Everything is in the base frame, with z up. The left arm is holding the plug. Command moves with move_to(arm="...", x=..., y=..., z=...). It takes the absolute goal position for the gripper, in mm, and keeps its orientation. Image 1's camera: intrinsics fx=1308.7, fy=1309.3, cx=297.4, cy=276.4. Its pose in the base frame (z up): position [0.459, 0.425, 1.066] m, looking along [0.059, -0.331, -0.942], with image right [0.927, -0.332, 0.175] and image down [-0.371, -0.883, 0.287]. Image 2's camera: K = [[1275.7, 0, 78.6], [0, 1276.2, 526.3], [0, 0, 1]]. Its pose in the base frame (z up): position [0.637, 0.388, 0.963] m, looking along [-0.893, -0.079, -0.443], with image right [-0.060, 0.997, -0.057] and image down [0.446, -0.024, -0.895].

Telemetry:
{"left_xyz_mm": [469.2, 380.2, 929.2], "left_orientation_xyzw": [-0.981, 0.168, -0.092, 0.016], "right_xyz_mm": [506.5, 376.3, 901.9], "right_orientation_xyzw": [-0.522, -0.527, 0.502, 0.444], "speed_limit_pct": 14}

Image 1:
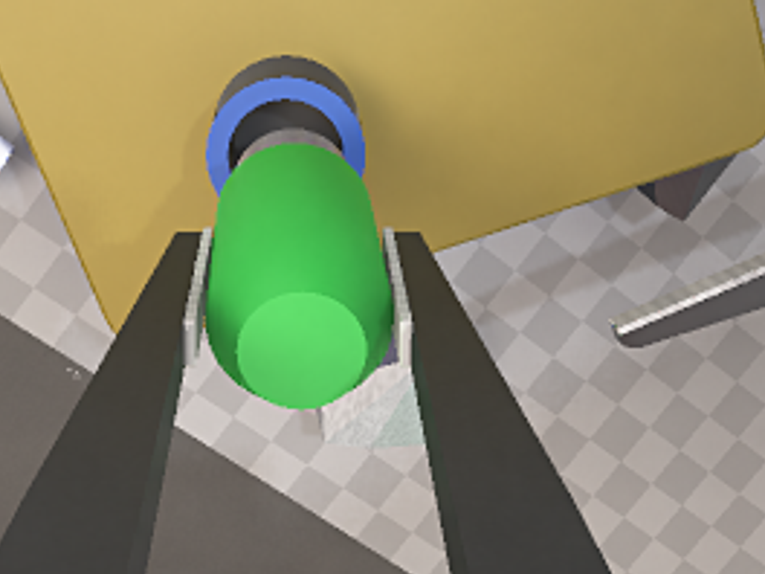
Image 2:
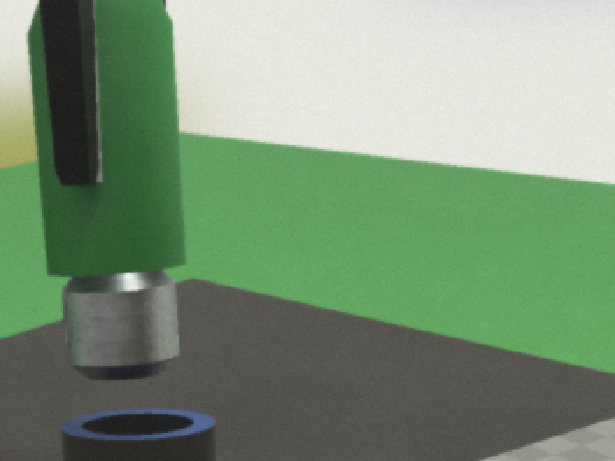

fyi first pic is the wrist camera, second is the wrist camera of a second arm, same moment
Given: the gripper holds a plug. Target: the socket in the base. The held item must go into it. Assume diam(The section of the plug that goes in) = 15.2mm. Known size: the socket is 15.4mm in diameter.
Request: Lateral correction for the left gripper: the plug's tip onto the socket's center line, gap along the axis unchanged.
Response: move_to(arm="left", x=468.8, y=381.8, z=929.1)
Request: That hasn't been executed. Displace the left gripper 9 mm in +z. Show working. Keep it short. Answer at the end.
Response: Now at [469.2, 380.2, 929.2]
Move by [0.0, 0.0, 9.0]
x: 469.2 + 0.0 = 469.2
y: 380.2 + 0.0 = 380.2
z: 929.2 + 9.0 = 938.2
Answer: move_to(arm="left", x=469.2, y=380.2, z=938.2)
